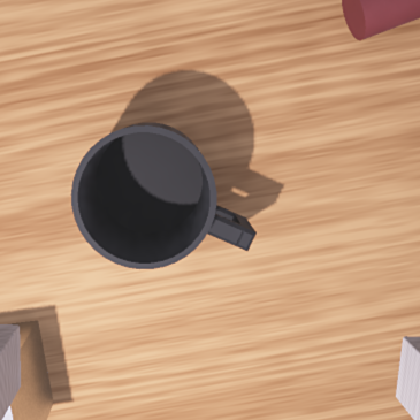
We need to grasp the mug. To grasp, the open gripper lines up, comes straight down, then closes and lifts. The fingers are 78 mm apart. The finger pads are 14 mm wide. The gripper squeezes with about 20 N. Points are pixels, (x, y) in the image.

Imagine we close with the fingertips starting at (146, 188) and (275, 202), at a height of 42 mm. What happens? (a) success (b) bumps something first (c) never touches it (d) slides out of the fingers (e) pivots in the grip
a
